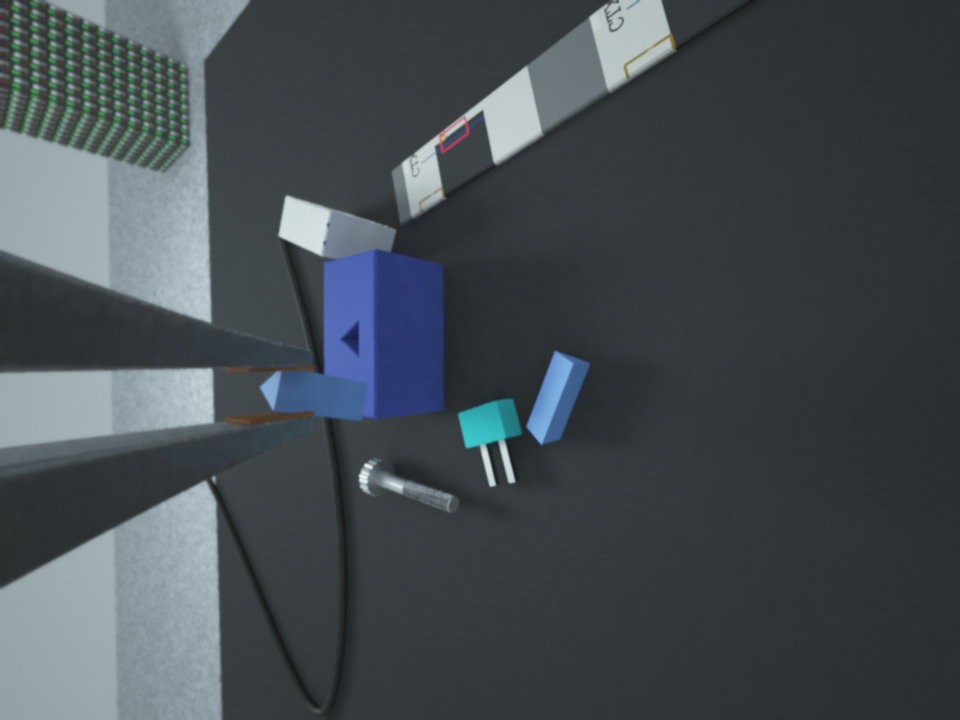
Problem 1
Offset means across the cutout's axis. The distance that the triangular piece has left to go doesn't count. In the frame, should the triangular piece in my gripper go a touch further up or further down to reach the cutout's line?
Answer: up
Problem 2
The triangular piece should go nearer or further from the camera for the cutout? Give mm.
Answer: Further, 19.9 mm.
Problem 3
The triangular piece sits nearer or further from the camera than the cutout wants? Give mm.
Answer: Nearer, 19.9 mm.
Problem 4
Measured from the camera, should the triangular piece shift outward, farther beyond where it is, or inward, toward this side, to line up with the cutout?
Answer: Outward
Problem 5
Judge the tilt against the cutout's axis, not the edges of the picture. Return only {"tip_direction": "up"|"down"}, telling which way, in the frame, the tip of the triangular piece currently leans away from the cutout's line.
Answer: {"tip_direction": "down"}
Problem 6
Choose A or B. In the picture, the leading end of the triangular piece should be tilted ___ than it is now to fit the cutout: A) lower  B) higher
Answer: B
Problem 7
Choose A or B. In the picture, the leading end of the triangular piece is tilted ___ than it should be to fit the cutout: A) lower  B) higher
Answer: A
